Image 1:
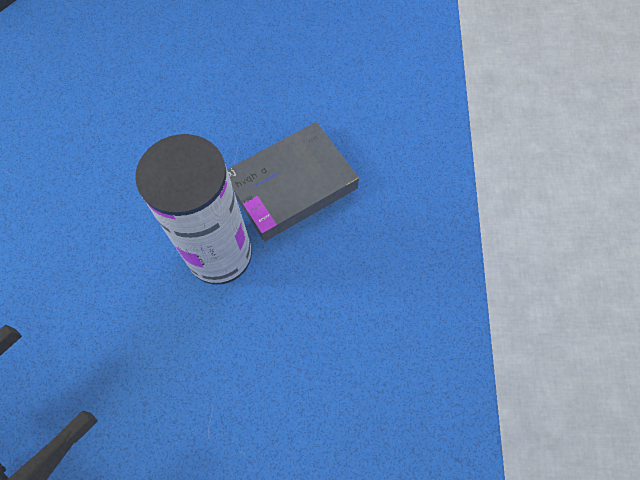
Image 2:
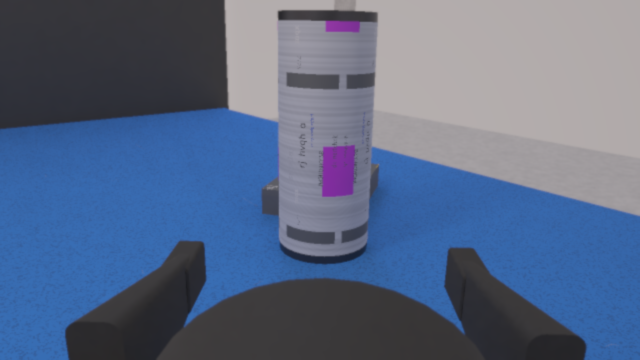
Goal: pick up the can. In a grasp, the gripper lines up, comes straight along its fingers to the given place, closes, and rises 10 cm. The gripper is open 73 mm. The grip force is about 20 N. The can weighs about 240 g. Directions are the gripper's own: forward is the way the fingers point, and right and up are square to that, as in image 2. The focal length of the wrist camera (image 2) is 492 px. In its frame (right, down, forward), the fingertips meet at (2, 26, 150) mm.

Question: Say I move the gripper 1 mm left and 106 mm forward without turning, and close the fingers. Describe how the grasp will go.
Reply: The fingers miss it, and close on air.

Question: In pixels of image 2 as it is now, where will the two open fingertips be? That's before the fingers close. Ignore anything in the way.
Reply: (255, 168) and (398, 171)

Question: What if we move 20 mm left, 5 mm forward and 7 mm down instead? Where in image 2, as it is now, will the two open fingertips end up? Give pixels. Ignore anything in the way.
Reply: (148, 273) and (376, 279)

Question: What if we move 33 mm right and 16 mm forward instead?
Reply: (314, 243) and (533, 248)

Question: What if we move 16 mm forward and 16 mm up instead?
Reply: (215, 195) and (439, 200)

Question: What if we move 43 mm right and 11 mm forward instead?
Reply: (345, 249) and (570, 254)

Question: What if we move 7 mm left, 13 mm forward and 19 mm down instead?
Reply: (196, 295) and (409, 301)

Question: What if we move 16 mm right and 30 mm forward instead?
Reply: (270, 225) and (471, 230)

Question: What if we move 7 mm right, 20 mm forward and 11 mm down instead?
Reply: (241, 263) and (450, 268)

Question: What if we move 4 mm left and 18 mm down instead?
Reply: (196, 313) and (427, 319)
